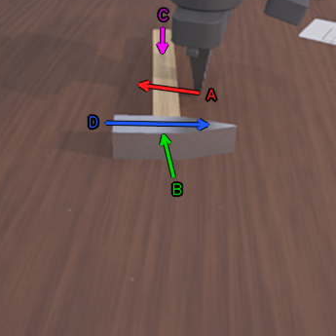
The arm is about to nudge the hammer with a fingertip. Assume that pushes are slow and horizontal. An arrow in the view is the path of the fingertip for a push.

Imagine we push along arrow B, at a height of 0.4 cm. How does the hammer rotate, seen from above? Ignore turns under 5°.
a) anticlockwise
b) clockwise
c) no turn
c
